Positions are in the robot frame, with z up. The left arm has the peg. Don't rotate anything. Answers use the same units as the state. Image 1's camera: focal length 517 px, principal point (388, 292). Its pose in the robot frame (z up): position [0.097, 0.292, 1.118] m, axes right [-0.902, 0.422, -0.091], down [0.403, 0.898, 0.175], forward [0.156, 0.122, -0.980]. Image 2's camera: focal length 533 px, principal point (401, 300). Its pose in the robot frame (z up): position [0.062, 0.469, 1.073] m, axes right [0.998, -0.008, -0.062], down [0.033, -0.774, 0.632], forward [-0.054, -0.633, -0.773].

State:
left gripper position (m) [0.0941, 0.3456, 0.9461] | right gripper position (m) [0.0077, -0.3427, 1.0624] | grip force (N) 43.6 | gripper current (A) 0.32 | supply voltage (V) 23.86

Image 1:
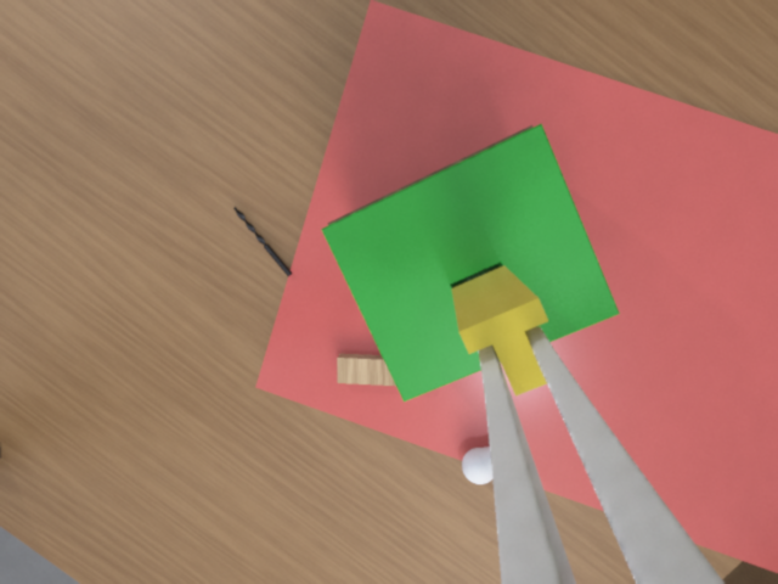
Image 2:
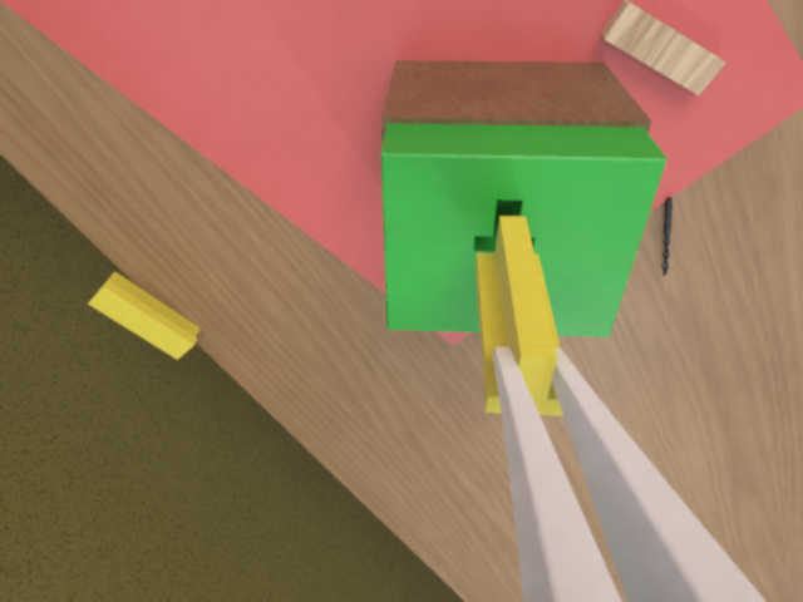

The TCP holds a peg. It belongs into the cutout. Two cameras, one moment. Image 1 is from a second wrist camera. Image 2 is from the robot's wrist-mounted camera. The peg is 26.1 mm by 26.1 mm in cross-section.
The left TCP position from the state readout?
[0.0941, 0.3456, 0.9461]
